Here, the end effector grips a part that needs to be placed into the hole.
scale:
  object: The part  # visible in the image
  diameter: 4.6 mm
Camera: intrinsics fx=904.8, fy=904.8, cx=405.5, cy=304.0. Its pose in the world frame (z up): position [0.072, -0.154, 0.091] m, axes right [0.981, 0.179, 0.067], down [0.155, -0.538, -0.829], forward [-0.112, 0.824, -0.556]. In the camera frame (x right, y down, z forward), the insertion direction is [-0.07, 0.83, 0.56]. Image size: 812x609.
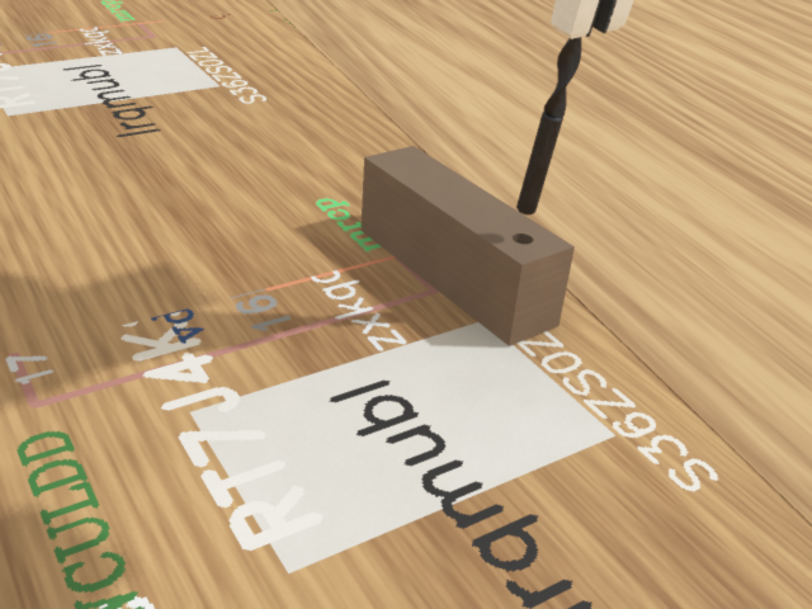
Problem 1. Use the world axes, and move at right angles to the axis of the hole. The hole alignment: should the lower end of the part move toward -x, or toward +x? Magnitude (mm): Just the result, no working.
0.3 mm +x

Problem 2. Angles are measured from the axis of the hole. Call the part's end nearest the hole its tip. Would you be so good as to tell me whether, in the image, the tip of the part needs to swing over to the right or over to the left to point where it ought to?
It needs to swing 5.9° over to the right.

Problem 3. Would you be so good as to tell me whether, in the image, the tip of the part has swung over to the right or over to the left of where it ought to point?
It has swung 5.9° over to the left.

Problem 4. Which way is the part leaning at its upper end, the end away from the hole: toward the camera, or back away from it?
Toward the camera

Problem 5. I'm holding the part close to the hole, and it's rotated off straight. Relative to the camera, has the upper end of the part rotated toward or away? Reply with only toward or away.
toward

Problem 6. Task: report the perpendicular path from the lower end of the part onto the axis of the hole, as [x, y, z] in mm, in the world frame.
[0.3, 0.4, 0.0]

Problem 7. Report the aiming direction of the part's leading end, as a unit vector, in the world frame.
[-0.10, 0.09, -0.99]
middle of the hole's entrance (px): (522, 238)
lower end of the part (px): (525, 210)
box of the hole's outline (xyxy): [512, 233, 533, 244]
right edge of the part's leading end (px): (533, 212)
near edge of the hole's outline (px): (521, 243)
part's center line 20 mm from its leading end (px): (547, 134)
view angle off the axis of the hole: 61.2 deg
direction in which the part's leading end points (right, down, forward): [-0.15, 0.76, 0.64]
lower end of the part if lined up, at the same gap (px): (527, 209)
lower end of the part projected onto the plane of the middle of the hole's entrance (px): (521, 239)
